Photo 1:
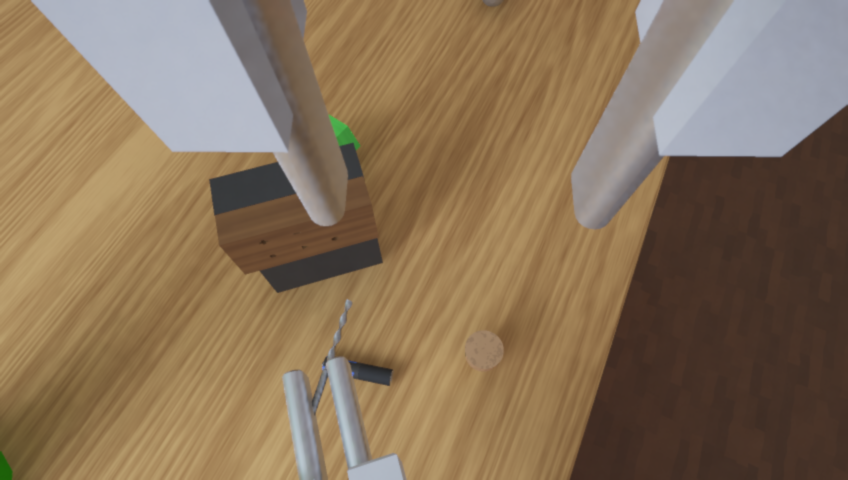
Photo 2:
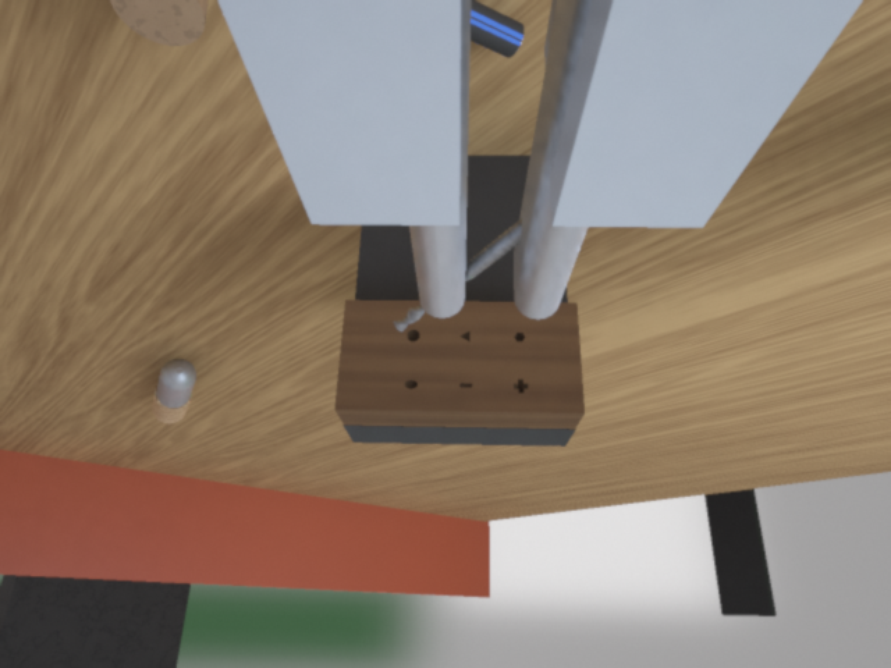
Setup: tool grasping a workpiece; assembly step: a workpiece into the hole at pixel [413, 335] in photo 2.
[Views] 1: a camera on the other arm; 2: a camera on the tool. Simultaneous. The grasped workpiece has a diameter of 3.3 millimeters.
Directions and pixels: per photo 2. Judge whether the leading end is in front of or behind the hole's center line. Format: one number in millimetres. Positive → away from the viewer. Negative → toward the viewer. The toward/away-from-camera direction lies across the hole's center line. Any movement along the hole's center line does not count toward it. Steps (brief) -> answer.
Photo 2: leading end at x=398, y=326, hole at x=413, y=335
Photo 1: leading end at x=349, y=300, hole at x=335, y=238
Let g be the gap along the axis, d the offset away from photo 2's camera, and s the offset to the right in photo 2
s ≈ -3.7 mm
In photo 2 it looks 2.9 mm out along the axis: 0.41 g + 0.91 d + 0.02 s = 2.9
In photo 1 it looks 30.0 mm out along the axis: 0.88 g + 0.45 d + 0.13 s = 30.0
Solving: g = 42.8 mm, d = -16.0 mm
Final answer: -16.0
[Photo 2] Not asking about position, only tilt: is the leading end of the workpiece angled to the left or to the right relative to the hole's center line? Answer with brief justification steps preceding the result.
Leading end at x=398, y=326
30 mm back along its center line: x=462, y=276
If it were straight, that would be at x=385, y=263
The difference has a component of 74.4 px to the right
At about 4.88 px/mm, that's 74.4 / 4.88 = 15.2 mm
Its tail end leans asin(15.2 / 30) = 30° that way, so its leading end points to the left
Final answer: left
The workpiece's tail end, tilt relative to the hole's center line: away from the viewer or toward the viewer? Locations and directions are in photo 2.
toward
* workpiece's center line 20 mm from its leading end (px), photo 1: x=336, y=341
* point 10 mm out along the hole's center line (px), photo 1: x=339, y=254
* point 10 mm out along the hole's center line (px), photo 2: x=411, y=322
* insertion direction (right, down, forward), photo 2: [0.02, 0.41, 0.91]
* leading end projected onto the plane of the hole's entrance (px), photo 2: x=410, y=384
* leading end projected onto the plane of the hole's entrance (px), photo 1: x=330, y=224
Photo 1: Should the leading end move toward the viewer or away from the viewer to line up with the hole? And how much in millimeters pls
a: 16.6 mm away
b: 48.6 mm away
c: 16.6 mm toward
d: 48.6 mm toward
a
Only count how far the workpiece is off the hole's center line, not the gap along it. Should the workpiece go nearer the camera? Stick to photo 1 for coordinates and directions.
No
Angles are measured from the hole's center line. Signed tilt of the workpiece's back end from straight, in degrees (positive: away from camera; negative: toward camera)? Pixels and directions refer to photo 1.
+2°
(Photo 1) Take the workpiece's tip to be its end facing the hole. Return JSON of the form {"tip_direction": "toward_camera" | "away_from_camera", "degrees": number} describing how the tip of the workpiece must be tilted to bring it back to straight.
{"tip_direction": "away_from_camera", "degrees": 2}
